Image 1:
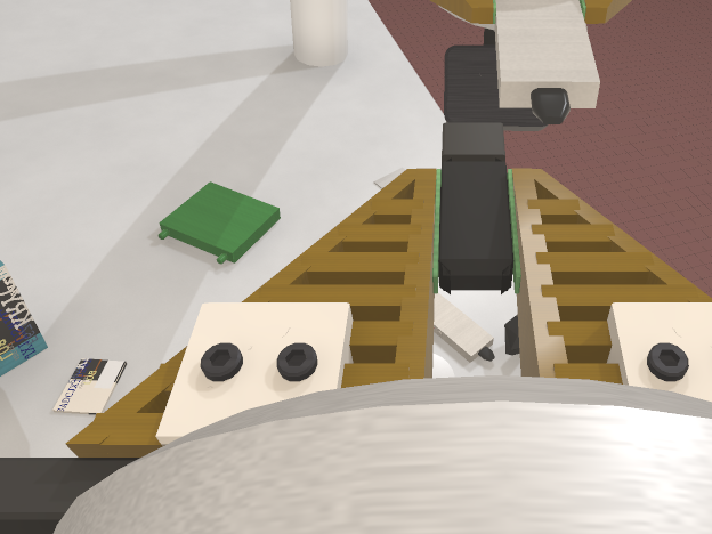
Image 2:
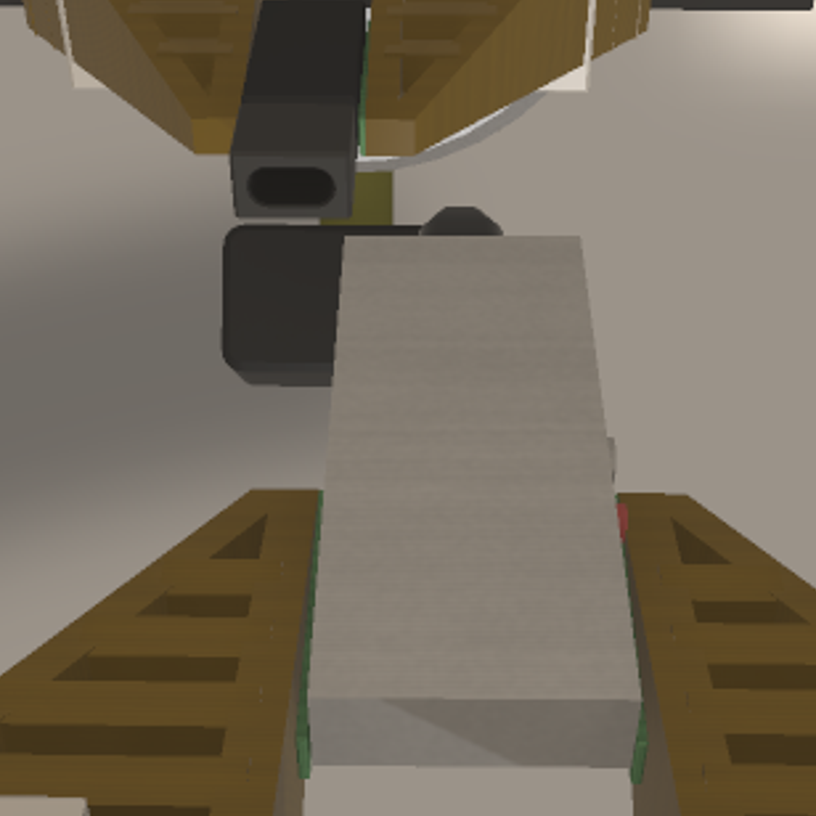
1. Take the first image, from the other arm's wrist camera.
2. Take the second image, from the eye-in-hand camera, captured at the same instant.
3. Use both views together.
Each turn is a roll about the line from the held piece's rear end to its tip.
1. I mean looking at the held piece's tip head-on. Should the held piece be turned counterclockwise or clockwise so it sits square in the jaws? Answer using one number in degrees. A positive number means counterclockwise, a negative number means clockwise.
0.0
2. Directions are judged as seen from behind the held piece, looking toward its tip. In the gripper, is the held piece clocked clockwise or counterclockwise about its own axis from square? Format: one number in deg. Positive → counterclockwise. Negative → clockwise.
0.0
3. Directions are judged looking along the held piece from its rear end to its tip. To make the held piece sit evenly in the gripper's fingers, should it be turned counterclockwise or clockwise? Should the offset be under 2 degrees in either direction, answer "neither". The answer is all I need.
neither
